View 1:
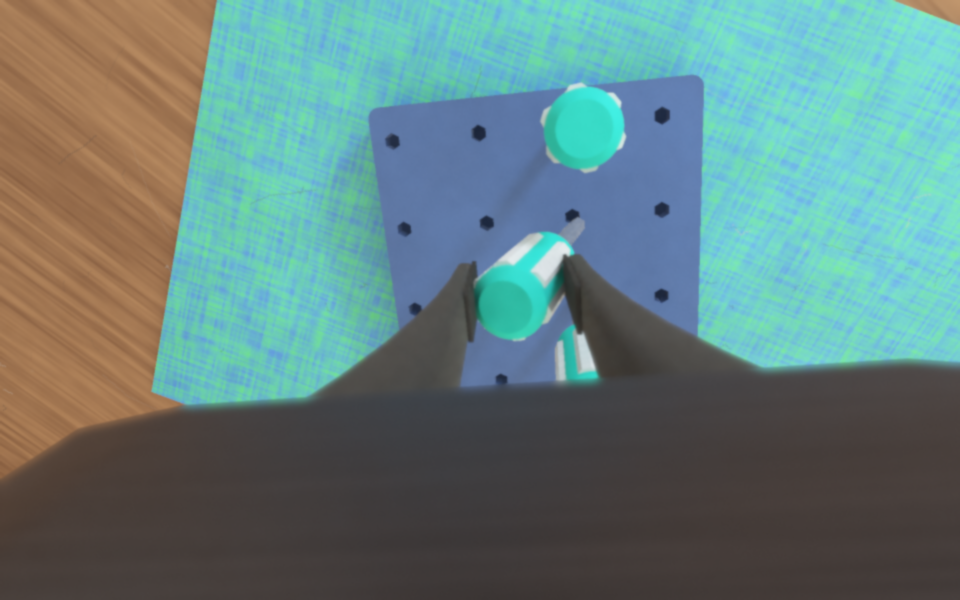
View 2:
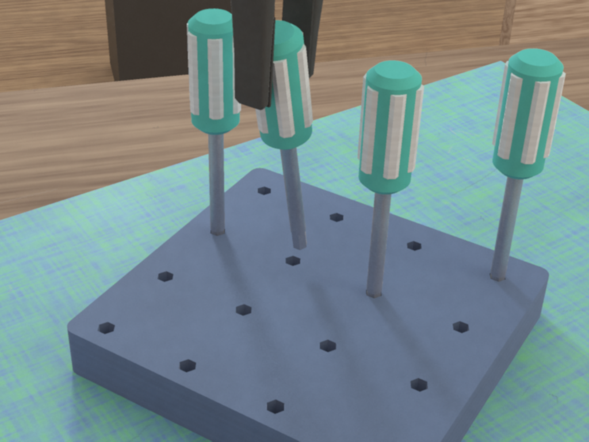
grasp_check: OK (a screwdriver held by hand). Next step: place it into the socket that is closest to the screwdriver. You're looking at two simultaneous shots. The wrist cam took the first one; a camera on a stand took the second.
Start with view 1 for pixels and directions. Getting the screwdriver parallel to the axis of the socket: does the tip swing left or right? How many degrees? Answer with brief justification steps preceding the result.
Tip at [578, 224]
50 mm back along its center line: [555, 250]
If it were straight, that would be at [585, 249]
The difference has a component of 30.2 px left
At about 2.78 px/mm, that's 30.2 / 2.78 = 10.9 mm
Its tail end leans asin(10.9 / 50) = 13° that way, so its tip points right
Final answer: 13 deg left
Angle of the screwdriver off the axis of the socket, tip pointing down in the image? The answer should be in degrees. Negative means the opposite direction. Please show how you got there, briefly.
Tip at [578, 224]
50 mm back along its center line: [555, 250]
If it were straight, that would be at [585, 249]
The difference has a component of 2.7 px down in the image
At about 2.69 px/mm, that's 2.7 / 2.69 = 1.0 mm
Its tail end leans asin(1.0 / 50) = 1° that way, so its tip points up in the image
Final answer: -1
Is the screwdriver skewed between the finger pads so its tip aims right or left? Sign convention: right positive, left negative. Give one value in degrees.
+16
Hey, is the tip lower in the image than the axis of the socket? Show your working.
Tip at [578, 224], socket at [572, 216]
Gap along the axis ≈ 8.3 mm
Pushed straight in, it lands at [577, 221]
Its miss has a component of 4.4 px down in the image
Scale that way ≈ 2.17 px/mm
Offset = 4.4 / 2.17 = 2.0 mm
Final answer: Yes
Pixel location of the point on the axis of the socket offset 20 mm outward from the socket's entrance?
[574, 224]
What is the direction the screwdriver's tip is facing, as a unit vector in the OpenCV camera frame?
[0.32, -0.32, 0.89]
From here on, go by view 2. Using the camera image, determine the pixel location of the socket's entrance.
[292, 260]
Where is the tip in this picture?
[300, 245]
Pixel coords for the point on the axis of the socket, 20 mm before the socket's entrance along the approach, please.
[294, 224]
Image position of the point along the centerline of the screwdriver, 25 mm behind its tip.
[295, 205]
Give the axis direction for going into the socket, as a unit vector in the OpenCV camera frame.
[-0.03, 0.81, 0.58]
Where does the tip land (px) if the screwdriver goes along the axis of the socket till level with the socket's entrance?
[299, 260]
